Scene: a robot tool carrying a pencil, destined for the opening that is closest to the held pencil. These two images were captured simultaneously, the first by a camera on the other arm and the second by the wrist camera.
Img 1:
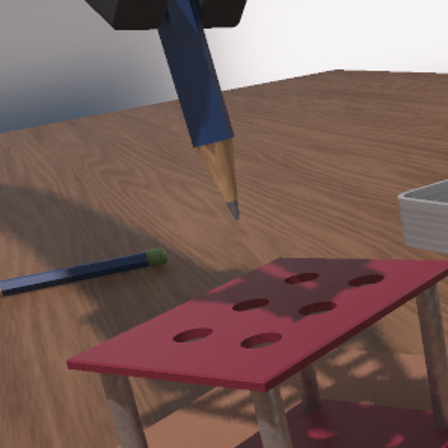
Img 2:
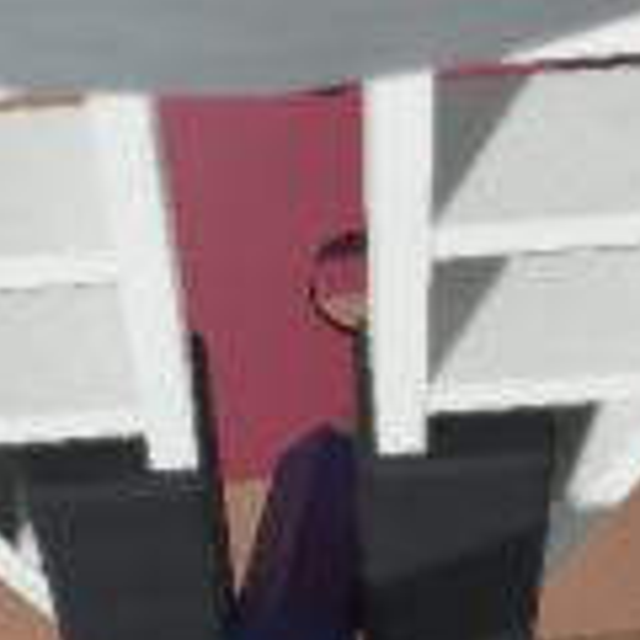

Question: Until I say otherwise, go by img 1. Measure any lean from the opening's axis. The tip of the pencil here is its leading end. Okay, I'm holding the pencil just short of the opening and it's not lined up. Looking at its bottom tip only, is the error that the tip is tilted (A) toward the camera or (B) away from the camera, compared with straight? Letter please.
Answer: A

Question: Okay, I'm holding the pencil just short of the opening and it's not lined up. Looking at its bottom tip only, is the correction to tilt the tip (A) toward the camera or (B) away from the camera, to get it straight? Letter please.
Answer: B

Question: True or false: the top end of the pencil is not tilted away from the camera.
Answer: False

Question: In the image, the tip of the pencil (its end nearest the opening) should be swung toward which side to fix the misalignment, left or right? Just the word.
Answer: left

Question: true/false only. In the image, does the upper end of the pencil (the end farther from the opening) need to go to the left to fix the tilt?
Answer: false
